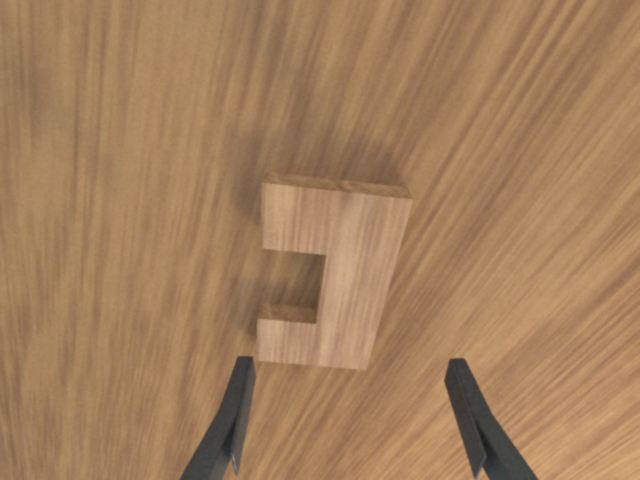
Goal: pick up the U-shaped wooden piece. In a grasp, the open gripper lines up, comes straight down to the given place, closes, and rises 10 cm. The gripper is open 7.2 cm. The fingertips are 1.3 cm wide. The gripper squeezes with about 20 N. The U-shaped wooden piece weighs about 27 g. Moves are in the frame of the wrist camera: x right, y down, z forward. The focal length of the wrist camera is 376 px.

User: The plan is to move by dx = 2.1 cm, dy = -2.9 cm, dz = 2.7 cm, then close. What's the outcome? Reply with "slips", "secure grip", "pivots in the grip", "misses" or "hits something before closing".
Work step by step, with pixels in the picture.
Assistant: Open fingertips: [312, 283] and [473, 284]
Their height above the table: 0.4 cm
Way in: clear.
The fingers overlap it by 0.7 cm from their tips.
Width at the pads: 2.8 cm
Once gripped, the pads press on it head-on.
Weight: about 27 g
Center of mass: [330, 284], 1.1 cm horizontally from the middle of where it's gripped
The pads can hold that.
Answer: secure grip
